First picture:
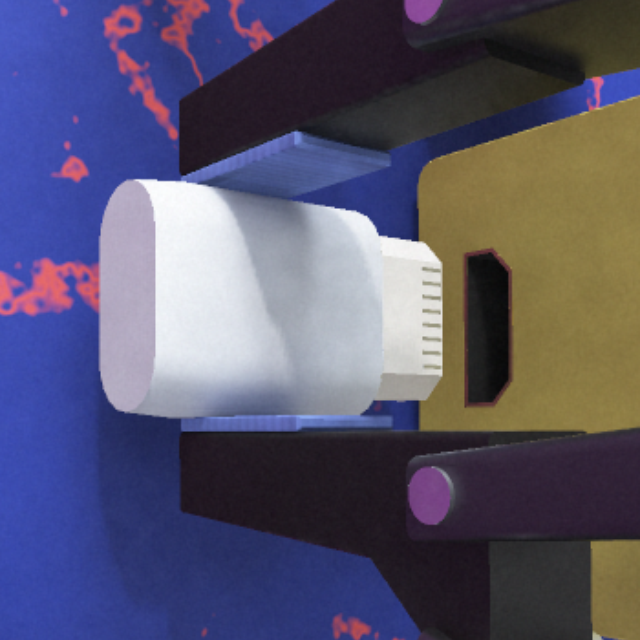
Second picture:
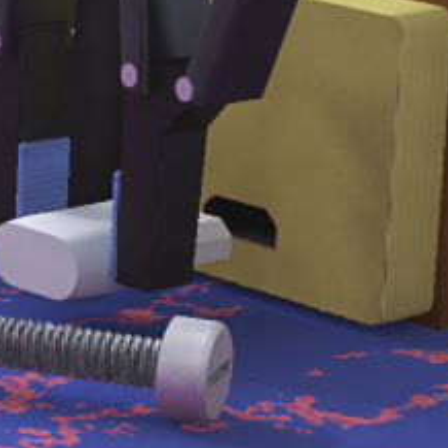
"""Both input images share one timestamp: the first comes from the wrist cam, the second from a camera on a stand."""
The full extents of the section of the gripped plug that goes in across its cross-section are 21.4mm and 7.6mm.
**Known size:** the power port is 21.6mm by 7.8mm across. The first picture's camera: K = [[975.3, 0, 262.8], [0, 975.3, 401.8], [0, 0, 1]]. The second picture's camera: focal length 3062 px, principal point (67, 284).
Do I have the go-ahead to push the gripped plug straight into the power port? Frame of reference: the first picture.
Yes. It's lined up and straight, so push it straight in.
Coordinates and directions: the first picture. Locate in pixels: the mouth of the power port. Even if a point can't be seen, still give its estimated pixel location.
(487, 327)
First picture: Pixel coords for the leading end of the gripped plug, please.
(423, 322)
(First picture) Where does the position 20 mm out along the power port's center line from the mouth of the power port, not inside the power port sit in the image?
(386, 318)
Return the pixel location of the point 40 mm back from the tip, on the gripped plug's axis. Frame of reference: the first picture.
(170, 299)
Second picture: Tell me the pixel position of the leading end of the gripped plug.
(195, 228)
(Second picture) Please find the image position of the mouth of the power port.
(239, 219)
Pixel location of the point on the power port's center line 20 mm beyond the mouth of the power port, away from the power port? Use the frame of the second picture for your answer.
(172, 233)
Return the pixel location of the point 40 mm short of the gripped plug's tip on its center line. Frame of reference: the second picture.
(54, 256)
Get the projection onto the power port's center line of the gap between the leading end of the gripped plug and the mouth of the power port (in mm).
13 mm
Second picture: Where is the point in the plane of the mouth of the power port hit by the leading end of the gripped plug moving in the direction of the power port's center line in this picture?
(239, 219)
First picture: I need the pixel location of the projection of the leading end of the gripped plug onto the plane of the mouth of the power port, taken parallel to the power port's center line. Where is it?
(487, 327)
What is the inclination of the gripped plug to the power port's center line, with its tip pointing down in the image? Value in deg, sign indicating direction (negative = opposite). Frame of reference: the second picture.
0
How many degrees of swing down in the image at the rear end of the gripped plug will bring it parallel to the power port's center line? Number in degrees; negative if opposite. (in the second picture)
0
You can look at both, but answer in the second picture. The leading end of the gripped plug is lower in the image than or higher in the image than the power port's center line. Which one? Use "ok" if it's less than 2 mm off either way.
ok
